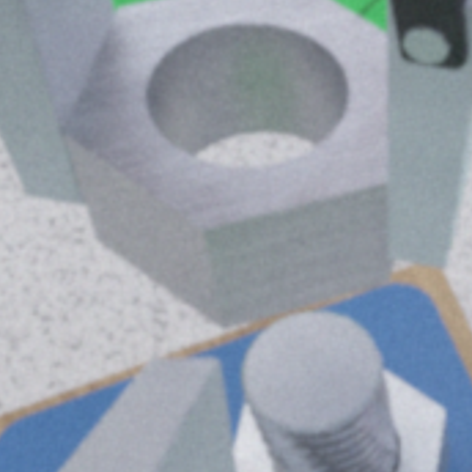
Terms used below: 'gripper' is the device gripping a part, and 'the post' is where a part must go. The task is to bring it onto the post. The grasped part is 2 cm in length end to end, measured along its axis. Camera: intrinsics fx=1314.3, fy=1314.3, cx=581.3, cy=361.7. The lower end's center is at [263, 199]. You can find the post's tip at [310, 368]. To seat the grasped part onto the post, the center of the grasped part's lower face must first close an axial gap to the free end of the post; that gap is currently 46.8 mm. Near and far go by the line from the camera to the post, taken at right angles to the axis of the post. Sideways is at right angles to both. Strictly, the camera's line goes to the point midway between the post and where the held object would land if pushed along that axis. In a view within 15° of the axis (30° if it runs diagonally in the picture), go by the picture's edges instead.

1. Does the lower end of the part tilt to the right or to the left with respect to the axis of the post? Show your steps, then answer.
Lower end at [263, 199]
20 mm back along its center line: [249, 93]
If it were straight, that would be at [234, 104]
The difference has a component of 17.2 px to the right
At about 8.27 px/mm, that's 17.2 / 8.27 = 2.1 mm
Its tail end leans asin(2.1 / 20) = 6° that way, so its lower end points to the left
Answer: Left
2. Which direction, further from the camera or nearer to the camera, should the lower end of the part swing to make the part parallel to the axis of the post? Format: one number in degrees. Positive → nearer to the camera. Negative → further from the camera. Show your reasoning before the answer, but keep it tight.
Lower end at [263, 199]
20 mm back along its center line: [249, 93]
If it were straight, that would be at [234, 104]
The difference has a component of 7.6 px further from the camera
At about 6.34 px/mm, that's 7.6 / 6.34 = 1.2 mm
Its tail end leans asin(1.2 / 20) = 3° that way, so its lower end points nearer to the camera
Answer: -3
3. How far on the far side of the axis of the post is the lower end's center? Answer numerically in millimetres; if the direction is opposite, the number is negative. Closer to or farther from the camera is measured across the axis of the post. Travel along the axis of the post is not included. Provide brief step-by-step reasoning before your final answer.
Lower end at [263, 199], post at [310, 368]
Gap along the axis ≈ 46.8 mm
Pushed straight on, it lands at [312, 362]
Its miss has a component of 5.5 px further from the camera
Scale that way ≈ 5.21 px/mm
Offset = 5.5 / 5.21 = 1.1 mm
Answer: 1.1
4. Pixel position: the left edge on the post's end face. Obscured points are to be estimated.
[246, 387]
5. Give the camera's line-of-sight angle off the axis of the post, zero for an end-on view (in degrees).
29 degrees
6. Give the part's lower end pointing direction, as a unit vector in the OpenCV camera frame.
[-0.11, 0.55, 0.83]
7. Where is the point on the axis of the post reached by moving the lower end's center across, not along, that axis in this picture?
[260, 206]
